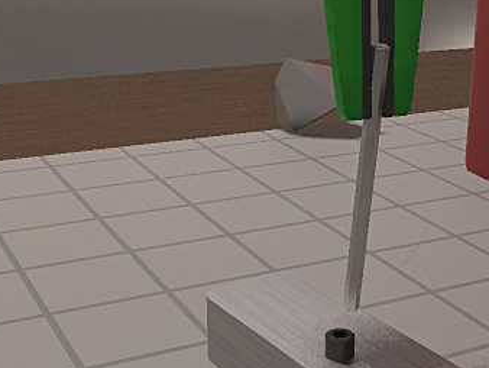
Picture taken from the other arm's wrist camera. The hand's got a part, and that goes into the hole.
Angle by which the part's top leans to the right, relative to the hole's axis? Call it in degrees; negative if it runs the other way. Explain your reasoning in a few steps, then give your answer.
Leading end at (350, 308)
50 mm back along its center line: (369, 146)
If it were straight, that would be at (357, 138)
The difference has a component of 12.1 px to the right
At about 3.78 px/mm, that's 12.1 / 3.78 = 3.2 mm
Its top leans asin(3.2 / 50) = 4° that way, so its leading end points to the left
Final answer: 4
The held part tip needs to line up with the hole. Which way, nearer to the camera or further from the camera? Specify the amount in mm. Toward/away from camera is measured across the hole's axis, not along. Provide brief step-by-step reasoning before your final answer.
Leading end at (350, 308), hole at (340, 334)
Gap along the axis ≈ 7.3 mm
Pushed straight in, it lands at (349, 331)
Its miss has a component of 3.5 px further from the camera
Scale that way ≈ 1.57 px/mm
Offset = 3.5 / 1.57 = 2.2 mm
Final answer: nearer, 2.2 mm
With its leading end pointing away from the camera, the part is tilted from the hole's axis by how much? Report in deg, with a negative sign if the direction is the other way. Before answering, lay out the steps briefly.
If it were straight, the part would be seen about 65° from end-on
It's seen about 58° from end-on
Its top leans 65 - 58 = 7° nearer to the camera, so its leading end points further from the camera
Final answer: 7
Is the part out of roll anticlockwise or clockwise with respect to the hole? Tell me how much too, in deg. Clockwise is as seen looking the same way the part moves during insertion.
Unclear from this view: probably between 15 degrees clockwise and 27 degrees anticlockwise. I'd look again from closer, or from another side.
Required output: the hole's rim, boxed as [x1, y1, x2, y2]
[331, 330, 348, 337]
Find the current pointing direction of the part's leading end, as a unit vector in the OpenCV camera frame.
[-0.08, 0.88, 0.47]
